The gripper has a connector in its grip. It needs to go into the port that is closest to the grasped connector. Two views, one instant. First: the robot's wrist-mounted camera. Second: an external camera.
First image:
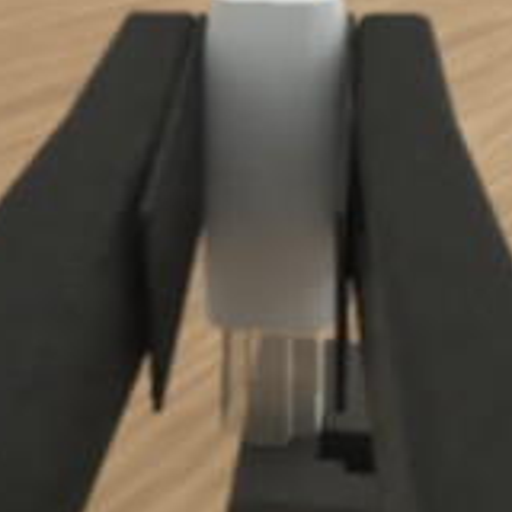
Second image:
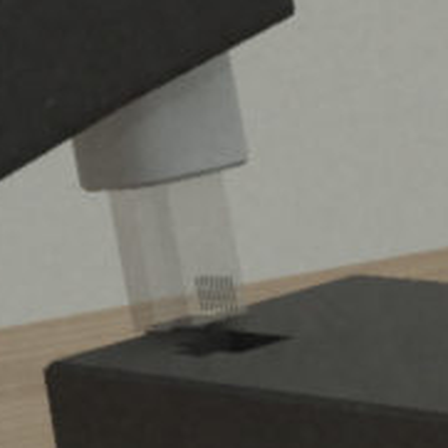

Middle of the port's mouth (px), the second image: (233, 341)
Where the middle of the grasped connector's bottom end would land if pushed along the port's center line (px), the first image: (272, 425)
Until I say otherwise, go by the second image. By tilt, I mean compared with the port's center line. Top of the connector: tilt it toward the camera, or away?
Toward
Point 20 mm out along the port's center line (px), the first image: (382, 293)
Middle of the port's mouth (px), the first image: (366, 447)
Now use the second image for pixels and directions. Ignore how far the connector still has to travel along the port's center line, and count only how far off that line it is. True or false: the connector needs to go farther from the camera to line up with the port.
False
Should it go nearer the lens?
Yes
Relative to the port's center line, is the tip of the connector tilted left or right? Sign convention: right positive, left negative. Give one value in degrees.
2
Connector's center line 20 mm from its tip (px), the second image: (156, 129)
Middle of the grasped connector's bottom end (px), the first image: (272, 421)
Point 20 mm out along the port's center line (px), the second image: (201, 144)
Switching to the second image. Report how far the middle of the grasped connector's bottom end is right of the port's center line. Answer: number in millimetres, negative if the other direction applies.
-3.7
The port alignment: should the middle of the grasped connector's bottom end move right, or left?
Right
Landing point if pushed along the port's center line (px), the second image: (193, 326)
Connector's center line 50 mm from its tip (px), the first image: (277, 25)
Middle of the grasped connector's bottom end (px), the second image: (192, 321)
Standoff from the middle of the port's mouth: 0.5 mm
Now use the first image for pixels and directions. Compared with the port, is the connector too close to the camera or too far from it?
Too far
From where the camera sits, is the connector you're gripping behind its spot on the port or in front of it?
Behind
